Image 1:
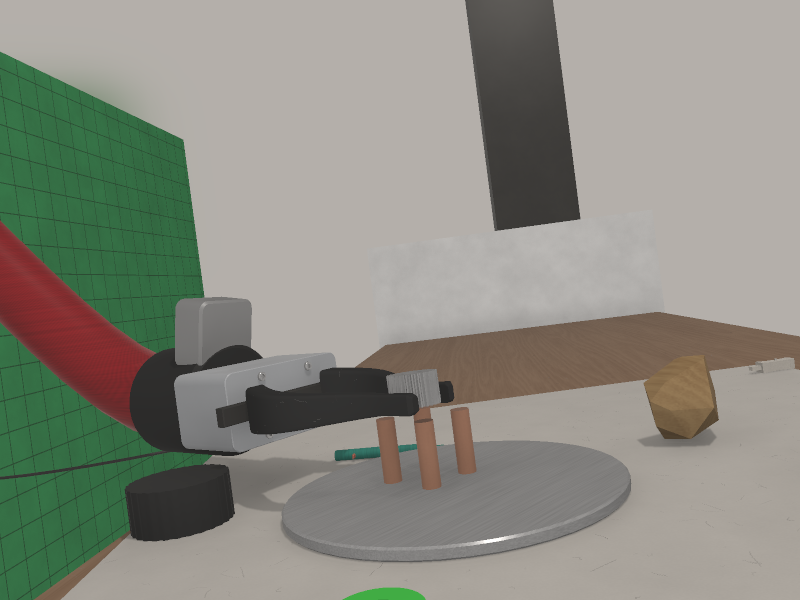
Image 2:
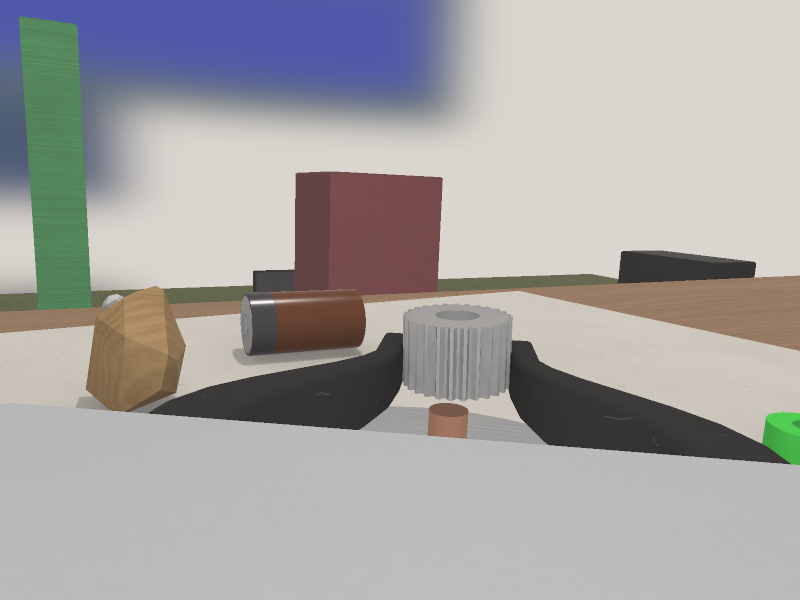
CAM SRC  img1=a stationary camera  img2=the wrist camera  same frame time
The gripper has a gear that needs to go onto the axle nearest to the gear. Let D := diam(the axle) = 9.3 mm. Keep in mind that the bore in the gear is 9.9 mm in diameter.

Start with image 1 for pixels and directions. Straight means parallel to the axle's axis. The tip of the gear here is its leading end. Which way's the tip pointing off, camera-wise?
Toward the camera.
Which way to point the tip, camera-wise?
Away from the camera.
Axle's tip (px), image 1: [423, 420]
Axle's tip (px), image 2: [448, 409]
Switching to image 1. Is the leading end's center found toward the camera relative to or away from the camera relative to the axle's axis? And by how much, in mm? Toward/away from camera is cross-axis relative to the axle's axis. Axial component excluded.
0.4 mm away
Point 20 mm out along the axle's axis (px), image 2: [453, 326]
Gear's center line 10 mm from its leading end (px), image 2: [456, 339]
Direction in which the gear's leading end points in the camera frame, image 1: [0.14, 0.99, -0.03]
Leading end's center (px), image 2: [455, 381]
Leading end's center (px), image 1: [415, 405]
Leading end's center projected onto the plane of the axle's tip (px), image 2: [453, 413]
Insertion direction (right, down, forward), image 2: [-0.04, 0.98, 0.17]
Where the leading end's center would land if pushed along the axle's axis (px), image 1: [418, 421]
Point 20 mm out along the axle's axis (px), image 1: [418, 379]
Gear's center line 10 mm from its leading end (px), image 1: [412, 384]
